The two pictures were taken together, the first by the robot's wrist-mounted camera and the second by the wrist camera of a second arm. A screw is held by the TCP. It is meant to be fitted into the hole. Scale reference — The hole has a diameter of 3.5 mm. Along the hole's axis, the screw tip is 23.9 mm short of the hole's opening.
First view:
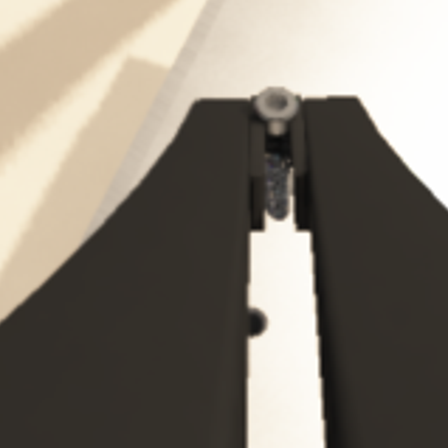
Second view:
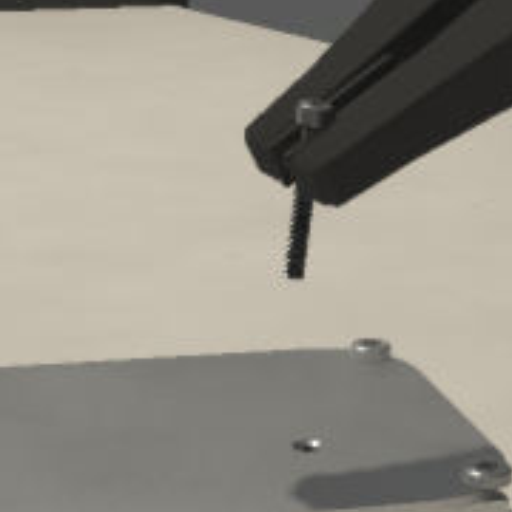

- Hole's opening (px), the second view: [306, 445]
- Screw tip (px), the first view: [279, 211]
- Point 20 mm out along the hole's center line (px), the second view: [307, 307]
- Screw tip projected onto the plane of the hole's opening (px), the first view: [263, 313]
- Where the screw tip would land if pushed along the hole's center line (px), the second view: [292, 443]
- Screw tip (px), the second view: [293, 277]
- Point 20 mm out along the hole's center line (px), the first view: [262, 238]
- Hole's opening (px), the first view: [251, 322]
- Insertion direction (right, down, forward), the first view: [-0.06, 0.73, 0.68]
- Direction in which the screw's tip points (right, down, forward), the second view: [-0.16, 0.89, 0.43]

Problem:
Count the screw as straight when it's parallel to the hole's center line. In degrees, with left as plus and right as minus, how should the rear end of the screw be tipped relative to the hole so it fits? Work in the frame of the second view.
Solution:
+7°

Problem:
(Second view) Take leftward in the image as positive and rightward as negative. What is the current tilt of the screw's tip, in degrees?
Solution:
7°
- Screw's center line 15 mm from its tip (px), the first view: [277, 144]

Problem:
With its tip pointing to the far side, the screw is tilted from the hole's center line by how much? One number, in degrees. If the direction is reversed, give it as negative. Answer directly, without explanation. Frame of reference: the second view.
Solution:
+2

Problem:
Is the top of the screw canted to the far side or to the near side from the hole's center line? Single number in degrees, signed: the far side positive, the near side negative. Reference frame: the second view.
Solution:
-2
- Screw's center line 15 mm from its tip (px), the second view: [307, 167]

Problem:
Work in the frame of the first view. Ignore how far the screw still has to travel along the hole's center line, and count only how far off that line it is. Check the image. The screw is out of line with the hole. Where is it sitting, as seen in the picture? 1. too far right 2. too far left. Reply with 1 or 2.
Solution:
1

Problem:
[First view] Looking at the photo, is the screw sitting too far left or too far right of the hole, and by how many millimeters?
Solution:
Too far right, 1 mm
